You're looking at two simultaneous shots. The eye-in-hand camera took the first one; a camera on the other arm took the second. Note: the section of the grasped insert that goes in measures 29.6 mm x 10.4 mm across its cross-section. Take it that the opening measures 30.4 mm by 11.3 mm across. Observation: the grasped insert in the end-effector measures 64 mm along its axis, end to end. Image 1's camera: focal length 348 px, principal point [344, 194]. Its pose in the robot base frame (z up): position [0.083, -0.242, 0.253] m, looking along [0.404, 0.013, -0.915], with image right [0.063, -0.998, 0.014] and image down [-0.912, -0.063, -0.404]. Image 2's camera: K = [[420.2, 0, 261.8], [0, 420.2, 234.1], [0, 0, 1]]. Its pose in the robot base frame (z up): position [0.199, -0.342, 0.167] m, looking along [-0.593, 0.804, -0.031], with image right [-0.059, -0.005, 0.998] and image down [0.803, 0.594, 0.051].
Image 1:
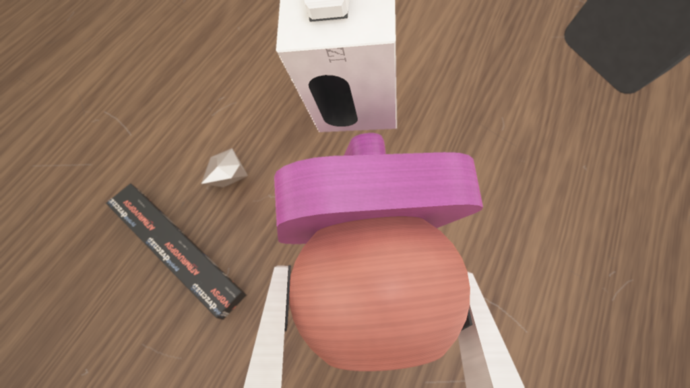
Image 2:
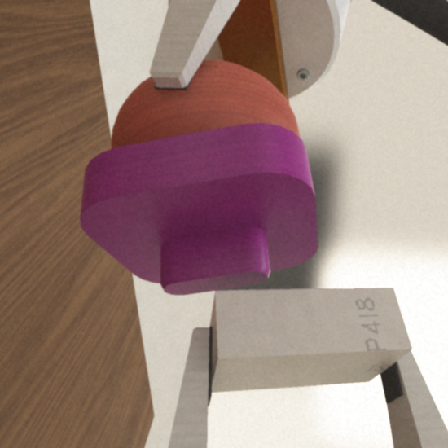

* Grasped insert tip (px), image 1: [360, 150]
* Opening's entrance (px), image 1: [335, 104]
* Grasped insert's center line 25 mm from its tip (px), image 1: [368, 223]
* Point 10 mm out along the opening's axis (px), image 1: [334, 135]
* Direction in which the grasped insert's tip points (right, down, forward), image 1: [-0.10, -0.96, 0.24]
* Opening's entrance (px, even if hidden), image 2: [279, 318]
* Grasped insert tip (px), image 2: [215, 283]
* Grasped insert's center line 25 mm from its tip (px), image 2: [210, 203]
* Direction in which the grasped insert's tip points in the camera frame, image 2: [0.11, 0.89, -0.45]
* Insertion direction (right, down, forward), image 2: [0.10, 0.83, -0.56]
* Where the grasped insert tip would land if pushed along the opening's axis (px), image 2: [217, 312]
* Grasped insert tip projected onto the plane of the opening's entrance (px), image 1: [360, 128]

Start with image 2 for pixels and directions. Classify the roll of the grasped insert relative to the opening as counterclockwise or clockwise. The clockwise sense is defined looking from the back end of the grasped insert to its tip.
Clockwise

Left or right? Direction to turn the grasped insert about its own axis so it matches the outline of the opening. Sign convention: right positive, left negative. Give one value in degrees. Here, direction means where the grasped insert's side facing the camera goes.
18.4

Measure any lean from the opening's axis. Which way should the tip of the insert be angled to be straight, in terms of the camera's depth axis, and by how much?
Toward the camera, 7.0°

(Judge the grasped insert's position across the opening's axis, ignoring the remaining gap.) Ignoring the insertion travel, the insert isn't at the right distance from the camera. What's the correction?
Move it farther from the camera.

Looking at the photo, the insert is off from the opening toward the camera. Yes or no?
Yes

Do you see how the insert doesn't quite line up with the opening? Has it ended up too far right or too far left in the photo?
It's ended up too far left.

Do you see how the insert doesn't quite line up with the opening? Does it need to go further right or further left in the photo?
It needs to go further right.
